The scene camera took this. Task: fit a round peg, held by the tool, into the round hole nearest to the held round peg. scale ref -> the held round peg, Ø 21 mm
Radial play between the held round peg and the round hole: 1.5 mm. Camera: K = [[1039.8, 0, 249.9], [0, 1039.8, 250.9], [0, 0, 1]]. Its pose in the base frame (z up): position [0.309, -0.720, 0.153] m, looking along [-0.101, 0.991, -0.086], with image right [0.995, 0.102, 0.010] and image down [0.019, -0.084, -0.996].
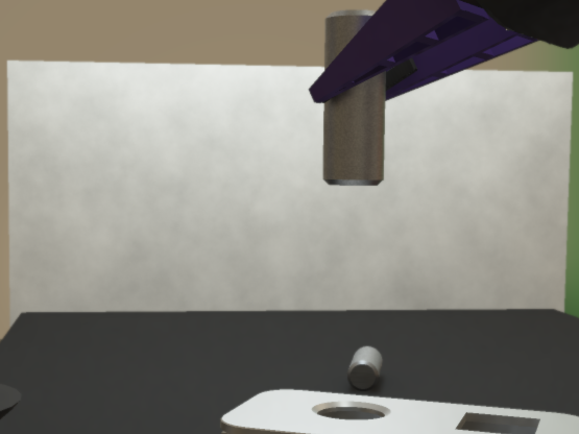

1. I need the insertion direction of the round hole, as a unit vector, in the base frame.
[0.00, 0.00, -1.00]

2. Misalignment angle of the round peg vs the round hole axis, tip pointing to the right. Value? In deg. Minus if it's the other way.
0

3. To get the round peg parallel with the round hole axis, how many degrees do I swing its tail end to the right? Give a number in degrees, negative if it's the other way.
0

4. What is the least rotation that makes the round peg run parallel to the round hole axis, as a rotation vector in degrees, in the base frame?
[0, 0, 0]

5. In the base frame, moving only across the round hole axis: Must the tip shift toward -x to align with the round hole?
no

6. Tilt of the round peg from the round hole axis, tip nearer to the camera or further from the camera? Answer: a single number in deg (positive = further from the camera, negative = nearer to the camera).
0

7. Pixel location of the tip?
x=352, y=185

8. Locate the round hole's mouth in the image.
x=351, y=410

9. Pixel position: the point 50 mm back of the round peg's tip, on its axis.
x=355, y=37

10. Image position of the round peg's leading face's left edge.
x=328, y=184

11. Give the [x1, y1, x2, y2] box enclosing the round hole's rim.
[317, 402, 385, 418]

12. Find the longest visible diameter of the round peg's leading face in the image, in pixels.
49 px

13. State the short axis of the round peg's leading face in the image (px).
1 px

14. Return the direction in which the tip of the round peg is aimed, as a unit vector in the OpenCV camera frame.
[-0.01, 1.00, 0.09]

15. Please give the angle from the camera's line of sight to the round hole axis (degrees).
77 deg

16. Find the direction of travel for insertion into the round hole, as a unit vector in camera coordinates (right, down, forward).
[-0.01, 1.00, 0.09]

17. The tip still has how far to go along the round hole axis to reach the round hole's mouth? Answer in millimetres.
79.1 mm

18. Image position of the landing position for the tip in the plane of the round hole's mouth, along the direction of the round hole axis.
x=348, y=410

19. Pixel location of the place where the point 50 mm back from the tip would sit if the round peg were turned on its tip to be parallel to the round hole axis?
x=355, y=37

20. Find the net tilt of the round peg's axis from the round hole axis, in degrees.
0 deg
